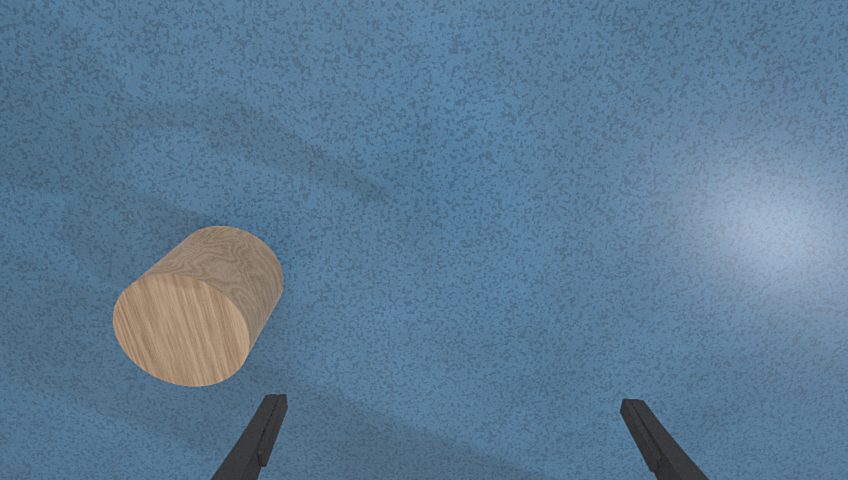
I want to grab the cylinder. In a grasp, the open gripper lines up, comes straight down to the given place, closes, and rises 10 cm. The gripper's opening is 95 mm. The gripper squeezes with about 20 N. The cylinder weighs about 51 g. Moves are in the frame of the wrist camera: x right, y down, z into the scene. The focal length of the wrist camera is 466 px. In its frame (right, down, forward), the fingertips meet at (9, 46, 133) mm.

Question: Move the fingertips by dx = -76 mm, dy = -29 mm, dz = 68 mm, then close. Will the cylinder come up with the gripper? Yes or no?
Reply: Yes
